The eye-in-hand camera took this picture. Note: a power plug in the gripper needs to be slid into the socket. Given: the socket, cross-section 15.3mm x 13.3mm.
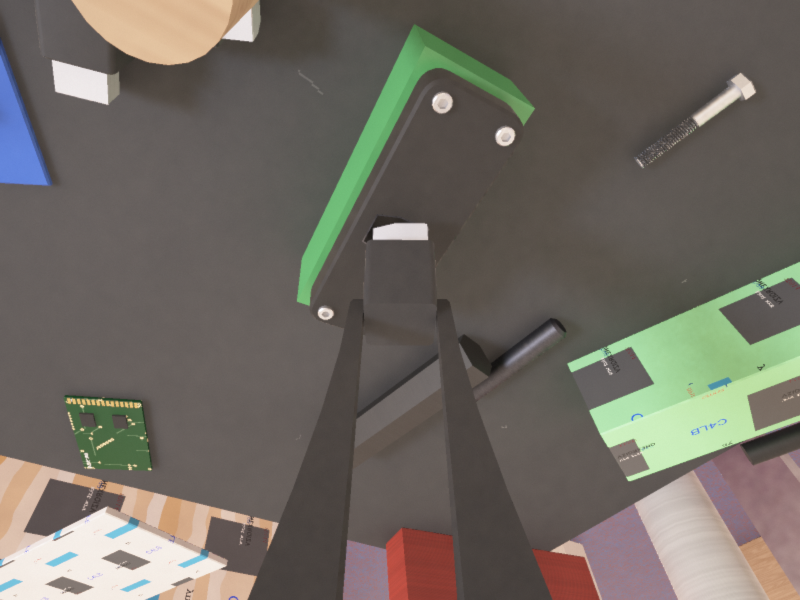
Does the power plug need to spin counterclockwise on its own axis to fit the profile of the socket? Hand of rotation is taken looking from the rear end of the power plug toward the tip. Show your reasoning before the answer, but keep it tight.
Across its tip, its midline runs from x=374, y=239 to x=425, y=240
Matched to the socket, that would run from x=376, y=230 to x=422, y=248
So it's rolled about 28° counterclockwise
So: no
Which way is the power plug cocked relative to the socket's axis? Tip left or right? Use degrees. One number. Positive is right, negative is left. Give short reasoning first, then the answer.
Tip at x=400, y=239
30 mm back along its center line: x=399, y=324
If it were straight, that would be at x=410, y=308
The difference has a component of 13.2 px left
At about 4.15 px/mm, that's 13.2 / 4.15 = 3.2 mm
Its rear end leans asin(3.2 / 30) = 6° that way, so its tip points right
So: 6
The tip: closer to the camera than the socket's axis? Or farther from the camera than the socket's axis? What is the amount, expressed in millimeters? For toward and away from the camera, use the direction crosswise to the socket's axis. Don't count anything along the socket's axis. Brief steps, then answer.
Tip at x=400, y=239, socket at x=394, y=237
Gap along the axis ≈ 5.0 mm
Pushed straight in, it lands at x=398, y=230
Its miss has a component of 6.4 px closer to the camera
Scale that way ≈ 2.92 px/mm
Offset = 6.4 / 2.92 = 2.2 mm
So: 2.2 mm closer
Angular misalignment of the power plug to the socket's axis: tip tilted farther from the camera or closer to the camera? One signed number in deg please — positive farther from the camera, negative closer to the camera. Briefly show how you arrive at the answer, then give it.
If it were straight, the power plug would be seen about 33° from end-on
It's seen about 44° from end-on
Its rear end leans 44 - 33 = 11° farther from the camera, so its tip points closer to the camera
So: -11
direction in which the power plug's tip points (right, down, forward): [0.00, -0.77, 0.64]
